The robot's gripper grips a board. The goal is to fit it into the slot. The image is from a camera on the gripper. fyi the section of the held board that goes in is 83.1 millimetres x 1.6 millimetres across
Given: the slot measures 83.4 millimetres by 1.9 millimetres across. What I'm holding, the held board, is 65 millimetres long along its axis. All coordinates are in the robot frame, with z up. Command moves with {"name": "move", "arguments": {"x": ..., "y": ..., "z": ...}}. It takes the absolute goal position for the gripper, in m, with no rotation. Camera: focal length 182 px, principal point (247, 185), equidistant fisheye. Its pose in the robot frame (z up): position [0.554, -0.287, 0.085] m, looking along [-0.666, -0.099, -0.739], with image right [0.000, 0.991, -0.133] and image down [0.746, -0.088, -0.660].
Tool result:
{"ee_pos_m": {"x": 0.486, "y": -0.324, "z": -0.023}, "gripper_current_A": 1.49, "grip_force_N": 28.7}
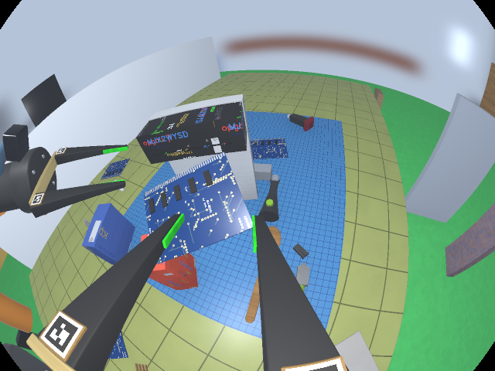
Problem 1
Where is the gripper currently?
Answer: {"x": 0.486, "y": -0.324, "z": -0.023}
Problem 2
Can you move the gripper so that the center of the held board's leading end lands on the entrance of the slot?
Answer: {"name": "move", "arguments": {"x": 0.455, "y": -0.323, "z": -0.021}}
